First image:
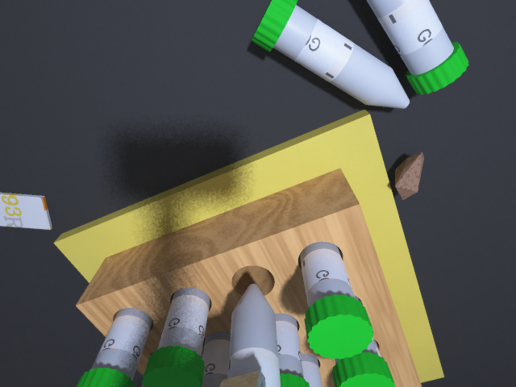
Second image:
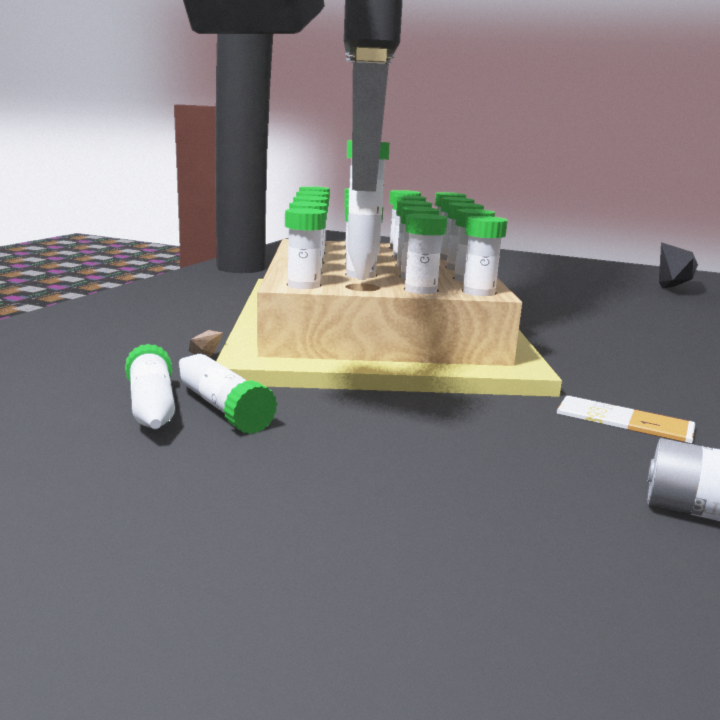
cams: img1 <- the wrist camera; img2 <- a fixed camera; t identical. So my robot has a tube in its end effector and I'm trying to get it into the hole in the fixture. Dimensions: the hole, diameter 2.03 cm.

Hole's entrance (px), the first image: (253, 282)
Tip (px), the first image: (253, 287)
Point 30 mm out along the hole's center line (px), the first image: (252, 336)
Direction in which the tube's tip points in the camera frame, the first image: [-0.02, -0.51, 0.86]
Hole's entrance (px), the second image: (362, 287)
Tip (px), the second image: (362, 279)
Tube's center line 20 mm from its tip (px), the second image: (363, 243)
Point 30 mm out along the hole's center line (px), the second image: (365, 234)
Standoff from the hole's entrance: 5 mm
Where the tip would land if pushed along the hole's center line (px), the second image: (361, 287)
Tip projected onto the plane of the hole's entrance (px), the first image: (253, 280)

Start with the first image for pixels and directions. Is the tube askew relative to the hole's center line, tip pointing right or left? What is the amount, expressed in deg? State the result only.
1.1° left

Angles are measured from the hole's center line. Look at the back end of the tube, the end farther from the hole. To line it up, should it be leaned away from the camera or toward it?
Toward it

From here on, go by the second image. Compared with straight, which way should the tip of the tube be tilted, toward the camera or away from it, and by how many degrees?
Away from the camera, 2.6°

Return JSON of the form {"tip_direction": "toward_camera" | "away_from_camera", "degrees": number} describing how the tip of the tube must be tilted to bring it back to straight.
{"tip_direction": "away_from_camera", "degrees": 2.6}
